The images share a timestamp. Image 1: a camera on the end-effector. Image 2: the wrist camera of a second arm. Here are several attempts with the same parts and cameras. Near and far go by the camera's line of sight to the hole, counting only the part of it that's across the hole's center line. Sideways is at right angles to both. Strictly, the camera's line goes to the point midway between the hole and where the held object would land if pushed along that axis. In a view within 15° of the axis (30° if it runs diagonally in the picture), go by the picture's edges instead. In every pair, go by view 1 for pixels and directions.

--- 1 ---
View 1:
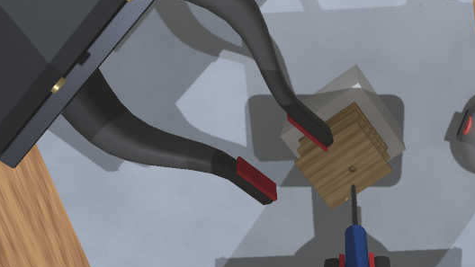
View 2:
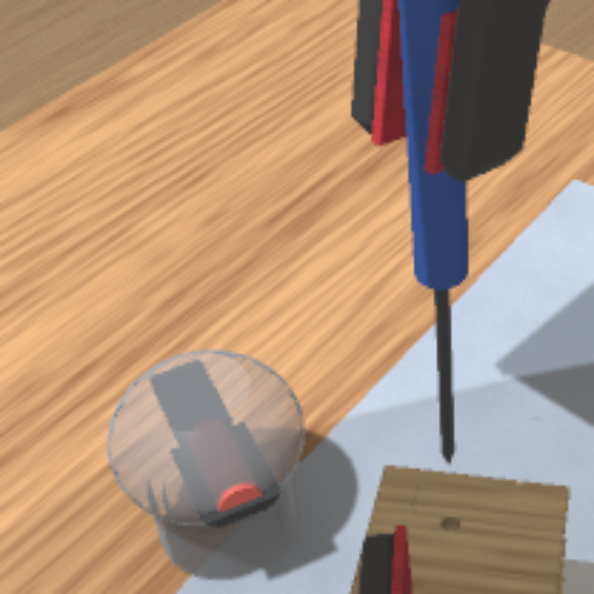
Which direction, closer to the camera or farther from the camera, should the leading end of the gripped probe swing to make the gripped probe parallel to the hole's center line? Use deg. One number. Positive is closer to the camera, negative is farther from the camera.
0

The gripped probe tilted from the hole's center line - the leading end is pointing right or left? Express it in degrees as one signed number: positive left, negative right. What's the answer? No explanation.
0
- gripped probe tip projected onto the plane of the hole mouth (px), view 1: (352, 169)

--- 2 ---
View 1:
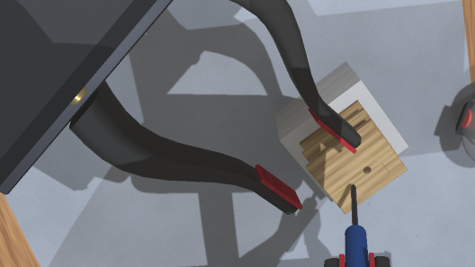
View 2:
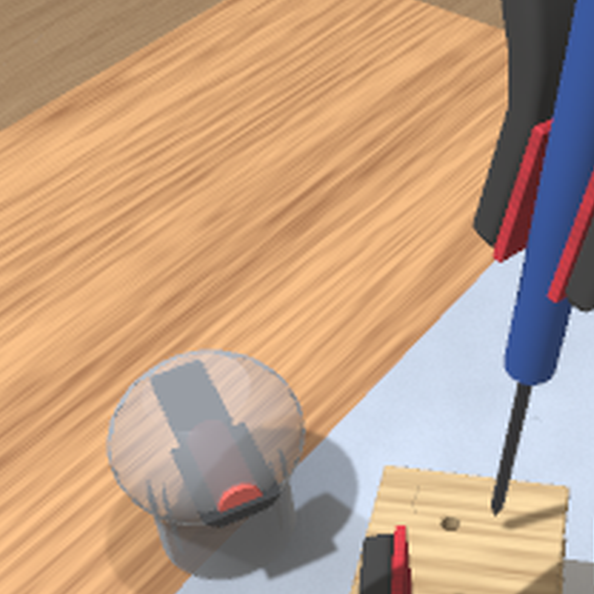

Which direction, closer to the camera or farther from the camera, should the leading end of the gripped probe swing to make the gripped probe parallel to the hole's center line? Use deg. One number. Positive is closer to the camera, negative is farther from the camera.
4

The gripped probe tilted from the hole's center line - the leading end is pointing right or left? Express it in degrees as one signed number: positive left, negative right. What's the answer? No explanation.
-9
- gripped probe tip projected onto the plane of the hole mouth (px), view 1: (351, 179)
